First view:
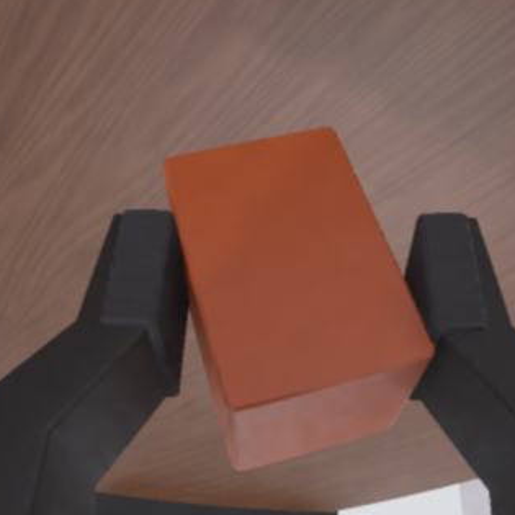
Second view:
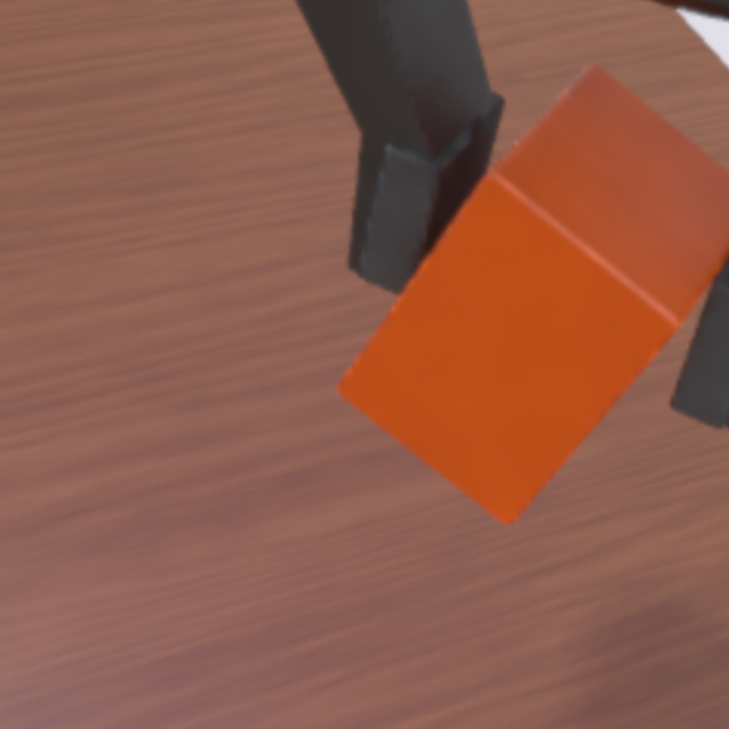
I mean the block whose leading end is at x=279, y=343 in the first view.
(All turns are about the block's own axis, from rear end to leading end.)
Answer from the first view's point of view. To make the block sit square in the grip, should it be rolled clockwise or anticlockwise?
clockwise

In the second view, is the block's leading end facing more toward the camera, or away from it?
toward

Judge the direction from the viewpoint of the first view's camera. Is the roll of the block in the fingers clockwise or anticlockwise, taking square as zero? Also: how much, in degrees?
18° anticlockwise

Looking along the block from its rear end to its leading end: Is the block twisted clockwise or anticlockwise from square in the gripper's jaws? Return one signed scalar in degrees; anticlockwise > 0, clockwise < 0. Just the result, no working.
18
